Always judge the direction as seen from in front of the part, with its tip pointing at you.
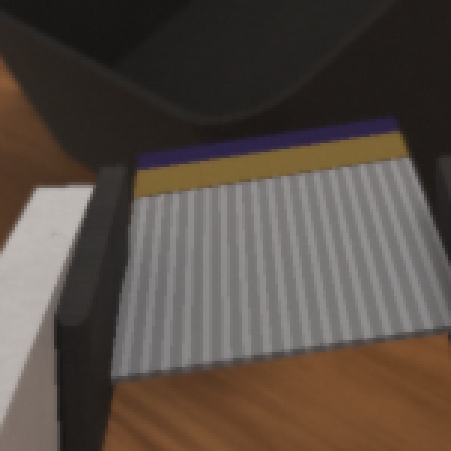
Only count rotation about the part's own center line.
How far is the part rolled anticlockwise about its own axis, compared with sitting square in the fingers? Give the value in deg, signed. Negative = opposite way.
-6.3
